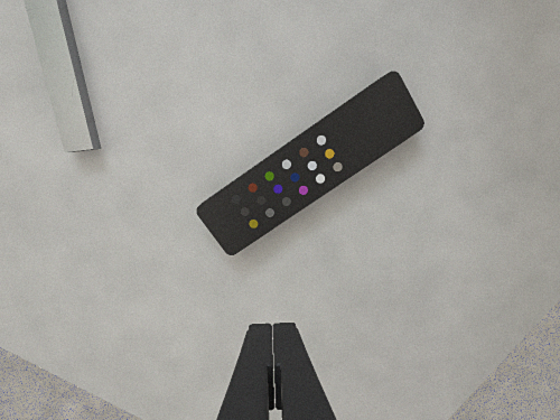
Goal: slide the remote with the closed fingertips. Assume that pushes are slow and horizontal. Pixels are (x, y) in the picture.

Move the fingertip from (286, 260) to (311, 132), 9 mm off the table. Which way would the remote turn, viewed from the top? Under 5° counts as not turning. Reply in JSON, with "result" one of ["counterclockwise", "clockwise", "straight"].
{"result": "clockwise"}
